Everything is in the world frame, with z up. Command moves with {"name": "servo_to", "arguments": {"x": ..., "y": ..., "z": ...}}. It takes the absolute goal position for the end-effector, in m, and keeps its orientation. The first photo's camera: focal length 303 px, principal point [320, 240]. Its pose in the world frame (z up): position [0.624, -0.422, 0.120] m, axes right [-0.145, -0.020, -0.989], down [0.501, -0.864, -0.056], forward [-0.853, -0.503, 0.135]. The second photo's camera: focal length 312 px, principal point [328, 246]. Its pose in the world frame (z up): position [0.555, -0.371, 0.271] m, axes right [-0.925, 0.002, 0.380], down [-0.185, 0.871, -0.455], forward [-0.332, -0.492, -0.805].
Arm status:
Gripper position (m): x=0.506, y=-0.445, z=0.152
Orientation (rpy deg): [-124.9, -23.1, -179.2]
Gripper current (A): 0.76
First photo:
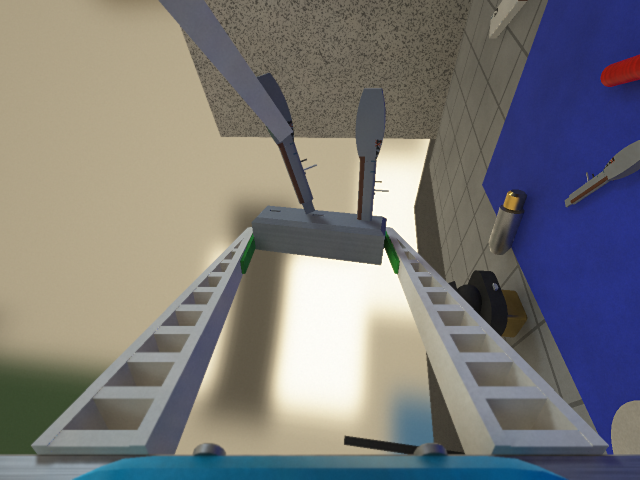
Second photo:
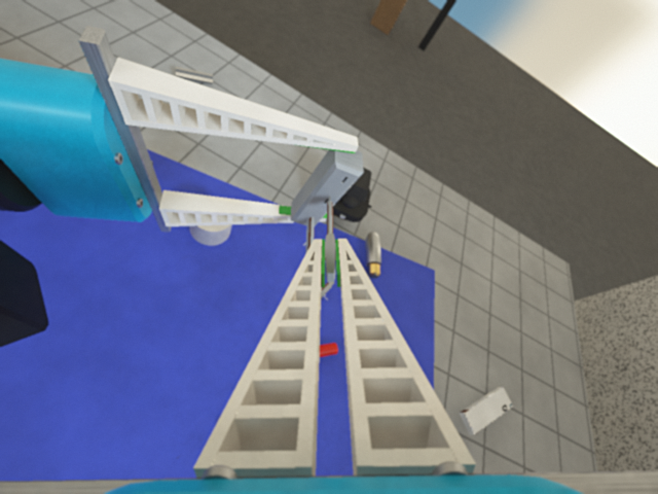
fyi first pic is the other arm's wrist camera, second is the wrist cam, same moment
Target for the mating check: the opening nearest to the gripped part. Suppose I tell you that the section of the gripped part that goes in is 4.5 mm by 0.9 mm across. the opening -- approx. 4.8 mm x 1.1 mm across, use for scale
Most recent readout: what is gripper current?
0.76 A
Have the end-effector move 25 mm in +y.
{"name": "servo_to", "arguments": {"x": 0.506, "y": -0.420, "z": 0.152}}
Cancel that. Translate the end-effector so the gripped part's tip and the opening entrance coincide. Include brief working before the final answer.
Now at x=0.506, y=-0.445, z=0.152
Move by x=0.001, y=-0.001, z=-0.004
x: 0.506 + 0.001 = 0.507
y: -0.445 - 0.001 = -0.446
z: 0.152 - 0.004 = 0.148
Answer: {"name": "servo_to", "arguments": {"x": 0.507, "y": -0.446, "z": 0.148}}
